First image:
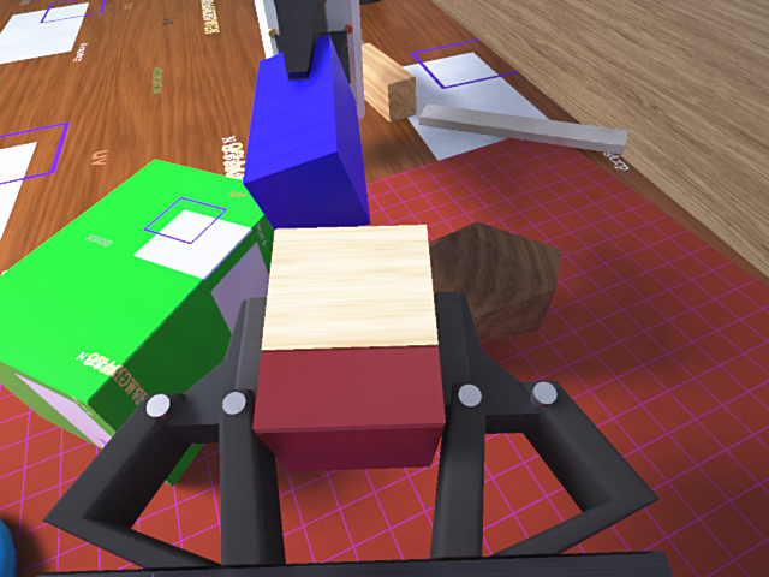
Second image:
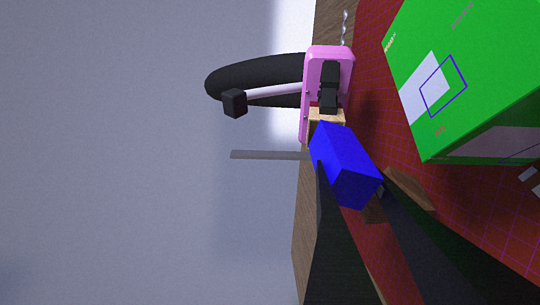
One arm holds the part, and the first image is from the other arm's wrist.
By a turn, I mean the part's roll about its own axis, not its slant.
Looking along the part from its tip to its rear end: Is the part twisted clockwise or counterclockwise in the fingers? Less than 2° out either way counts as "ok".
Counterclockwise

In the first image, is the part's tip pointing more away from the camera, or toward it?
Toward

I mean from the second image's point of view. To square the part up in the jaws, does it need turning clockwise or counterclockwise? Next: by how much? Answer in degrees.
17° counterclockwise

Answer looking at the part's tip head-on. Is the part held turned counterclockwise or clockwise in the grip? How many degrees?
17° counterclockwise

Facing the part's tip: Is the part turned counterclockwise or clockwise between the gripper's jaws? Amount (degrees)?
17° counterclockwise
